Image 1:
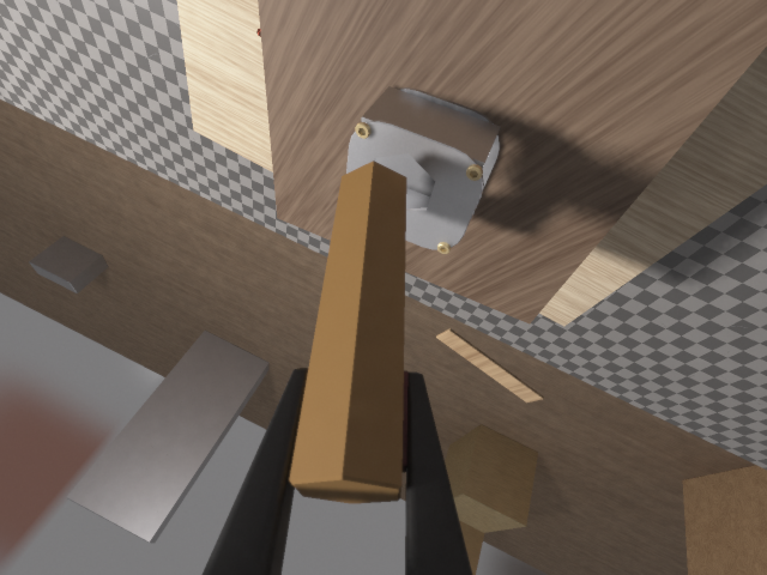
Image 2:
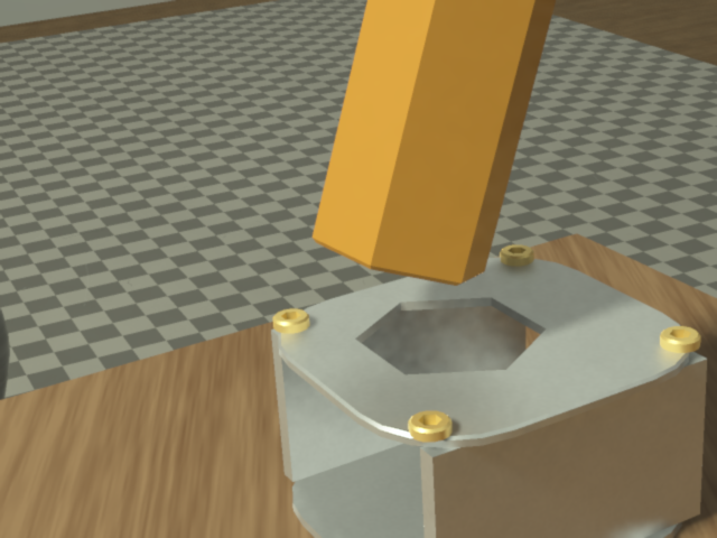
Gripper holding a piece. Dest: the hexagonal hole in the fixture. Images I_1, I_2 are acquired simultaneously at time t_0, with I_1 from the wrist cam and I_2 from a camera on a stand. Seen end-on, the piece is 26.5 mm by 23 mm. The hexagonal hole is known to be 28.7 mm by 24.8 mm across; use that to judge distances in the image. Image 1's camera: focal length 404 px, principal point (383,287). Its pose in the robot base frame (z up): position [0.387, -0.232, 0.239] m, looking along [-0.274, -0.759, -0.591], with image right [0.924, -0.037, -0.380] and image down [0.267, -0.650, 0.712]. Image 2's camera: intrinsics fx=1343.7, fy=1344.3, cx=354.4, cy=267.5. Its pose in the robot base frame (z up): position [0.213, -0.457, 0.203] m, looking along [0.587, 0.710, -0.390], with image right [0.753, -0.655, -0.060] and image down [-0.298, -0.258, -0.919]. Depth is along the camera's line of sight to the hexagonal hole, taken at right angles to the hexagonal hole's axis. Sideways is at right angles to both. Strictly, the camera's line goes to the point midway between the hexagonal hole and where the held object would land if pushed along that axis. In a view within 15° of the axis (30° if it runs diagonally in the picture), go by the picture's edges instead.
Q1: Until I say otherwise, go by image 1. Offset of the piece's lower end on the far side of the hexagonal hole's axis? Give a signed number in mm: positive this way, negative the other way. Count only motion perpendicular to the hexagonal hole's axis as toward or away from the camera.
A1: -1.4

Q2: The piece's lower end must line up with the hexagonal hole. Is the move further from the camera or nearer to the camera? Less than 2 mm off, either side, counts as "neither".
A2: neither

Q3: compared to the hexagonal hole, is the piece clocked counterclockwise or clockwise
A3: counterclockwise

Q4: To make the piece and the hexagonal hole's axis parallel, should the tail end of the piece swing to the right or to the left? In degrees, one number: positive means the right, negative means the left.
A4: -19

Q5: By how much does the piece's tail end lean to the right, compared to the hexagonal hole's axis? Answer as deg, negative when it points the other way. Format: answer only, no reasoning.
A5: 19

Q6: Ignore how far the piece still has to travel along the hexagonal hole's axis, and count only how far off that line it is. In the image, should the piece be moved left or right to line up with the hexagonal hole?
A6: Right

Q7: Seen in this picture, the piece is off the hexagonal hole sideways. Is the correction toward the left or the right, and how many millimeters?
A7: Toward the right, 7.1 mm
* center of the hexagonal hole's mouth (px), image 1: (401,184)
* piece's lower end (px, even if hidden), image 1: (374,190)
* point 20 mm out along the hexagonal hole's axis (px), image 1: (381,215)
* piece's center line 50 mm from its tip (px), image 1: (364,301)
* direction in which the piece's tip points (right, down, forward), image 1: [0.05, -0.79, 0.61]
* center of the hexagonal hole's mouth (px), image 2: (450,333)
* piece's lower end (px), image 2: (398,259)
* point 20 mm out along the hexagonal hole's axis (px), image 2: (446,208)
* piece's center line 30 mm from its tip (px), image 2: (448,57)
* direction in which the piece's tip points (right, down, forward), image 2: [-0.23, 0.95, 0.21]
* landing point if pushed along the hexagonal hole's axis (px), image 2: (402,336)
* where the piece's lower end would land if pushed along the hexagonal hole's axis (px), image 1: (387,171)
